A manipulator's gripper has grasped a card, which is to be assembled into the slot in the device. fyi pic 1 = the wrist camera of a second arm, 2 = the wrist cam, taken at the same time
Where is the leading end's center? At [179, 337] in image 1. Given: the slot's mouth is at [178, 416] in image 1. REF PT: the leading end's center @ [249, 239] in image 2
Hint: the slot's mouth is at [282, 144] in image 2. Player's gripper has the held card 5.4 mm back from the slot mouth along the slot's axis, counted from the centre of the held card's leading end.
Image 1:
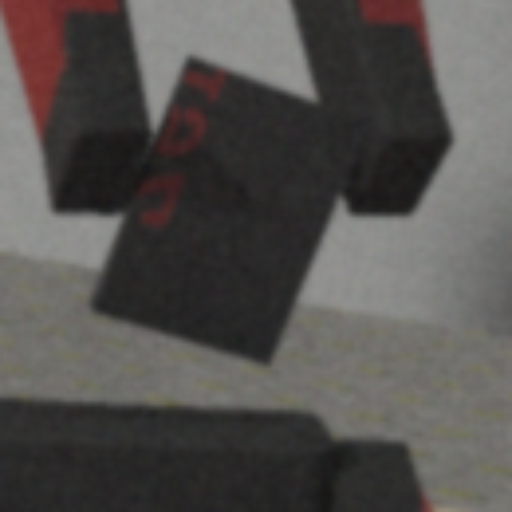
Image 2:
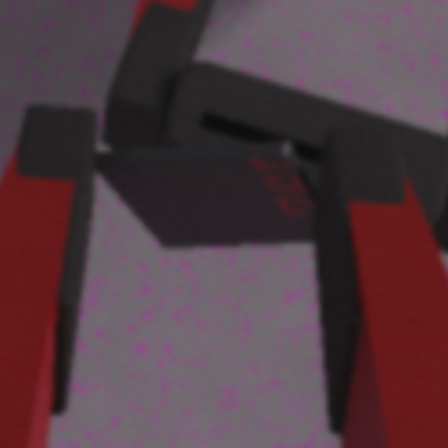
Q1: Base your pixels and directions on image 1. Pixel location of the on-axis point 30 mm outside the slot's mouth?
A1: [193, 149]

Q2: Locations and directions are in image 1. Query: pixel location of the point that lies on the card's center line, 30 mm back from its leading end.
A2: [274, 104]

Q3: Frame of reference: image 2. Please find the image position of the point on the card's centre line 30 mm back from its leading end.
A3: [192, 160]

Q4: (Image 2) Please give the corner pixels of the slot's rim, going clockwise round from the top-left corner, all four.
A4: [203, 110], [367, 161], [362, 178], [198, 126]

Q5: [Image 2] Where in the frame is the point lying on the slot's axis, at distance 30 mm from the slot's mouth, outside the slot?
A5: [305, 80]

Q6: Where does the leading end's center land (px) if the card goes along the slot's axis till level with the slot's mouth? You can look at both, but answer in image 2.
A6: [246, 247]

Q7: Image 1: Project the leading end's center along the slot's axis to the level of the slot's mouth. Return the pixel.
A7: [176, 381]

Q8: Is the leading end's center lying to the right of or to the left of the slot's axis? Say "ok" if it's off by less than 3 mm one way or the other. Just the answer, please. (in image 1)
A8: ok

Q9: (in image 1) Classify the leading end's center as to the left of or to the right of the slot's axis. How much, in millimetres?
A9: left, 0.4 mm

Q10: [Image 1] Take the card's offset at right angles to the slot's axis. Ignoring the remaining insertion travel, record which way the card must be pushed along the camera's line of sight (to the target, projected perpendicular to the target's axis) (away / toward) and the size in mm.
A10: Toward, 15.9 mm

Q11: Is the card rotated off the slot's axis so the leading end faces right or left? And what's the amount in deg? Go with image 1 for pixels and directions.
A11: left, 19 deg

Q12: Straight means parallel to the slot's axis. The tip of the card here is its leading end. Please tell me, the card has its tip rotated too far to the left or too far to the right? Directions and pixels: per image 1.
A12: Too far to the left.

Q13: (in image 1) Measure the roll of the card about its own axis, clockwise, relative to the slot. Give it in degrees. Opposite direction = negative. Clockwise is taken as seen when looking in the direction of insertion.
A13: -16

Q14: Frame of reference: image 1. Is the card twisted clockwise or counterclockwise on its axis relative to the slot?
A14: counterclockwise
